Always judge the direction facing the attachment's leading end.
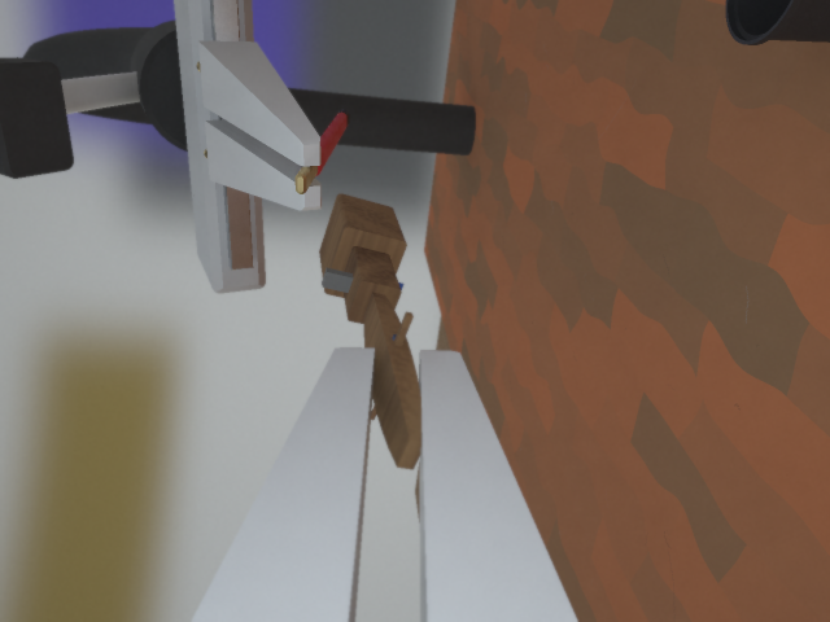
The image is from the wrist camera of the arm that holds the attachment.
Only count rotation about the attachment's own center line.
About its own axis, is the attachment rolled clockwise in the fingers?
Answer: no

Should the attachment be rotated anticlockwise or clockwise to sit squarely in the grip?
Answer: clockwise
